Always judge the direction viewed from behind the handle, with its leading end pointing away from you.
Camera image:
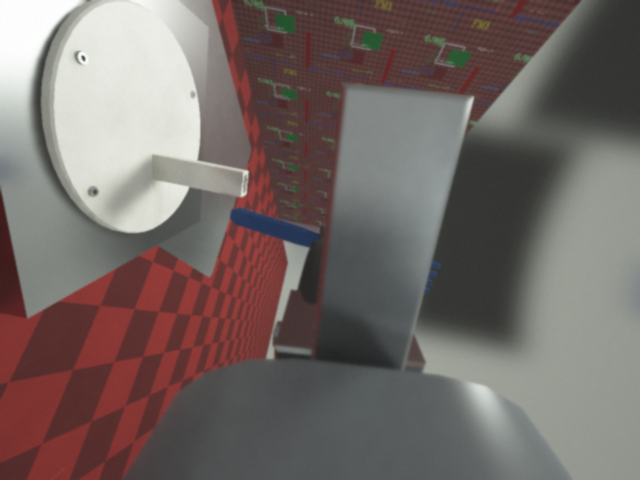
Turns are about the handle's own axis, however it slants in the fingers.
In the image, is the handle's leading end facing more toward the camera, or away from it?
Away
